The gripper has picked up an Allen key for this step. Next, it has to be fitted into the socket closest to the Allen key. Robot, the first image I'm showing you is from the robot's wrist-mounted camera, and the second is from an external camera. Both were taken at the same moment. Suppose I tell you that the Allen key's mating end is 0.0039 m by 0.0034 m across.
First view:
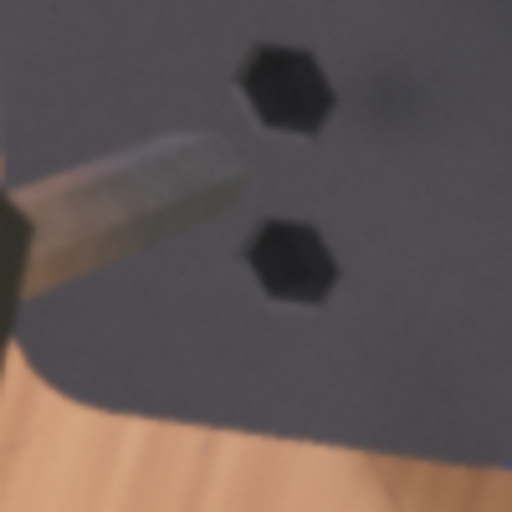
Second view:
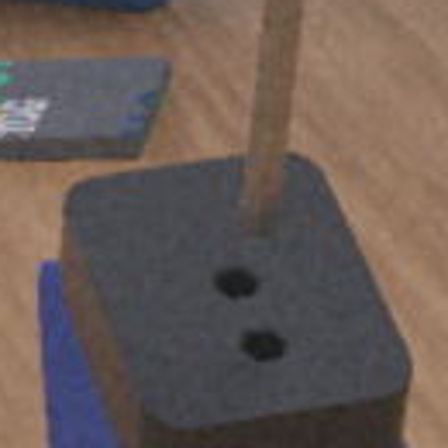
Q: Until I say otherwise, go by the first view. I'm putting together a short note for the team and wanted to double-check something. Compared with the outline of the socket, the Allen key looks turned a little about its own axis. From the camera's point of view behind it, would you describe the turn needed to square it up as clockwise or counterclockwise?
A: Clockwise

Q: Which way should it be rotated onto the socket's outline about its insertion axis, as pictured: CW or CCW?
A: CW

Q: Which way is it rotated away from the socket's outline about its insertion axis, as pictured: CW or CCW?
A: CCW

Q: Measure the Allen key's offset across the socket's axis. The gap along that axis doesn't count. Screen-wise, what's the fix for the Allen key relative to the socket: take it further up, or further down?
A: Take it further up on the screen.

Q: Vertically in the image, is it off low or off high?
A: Low
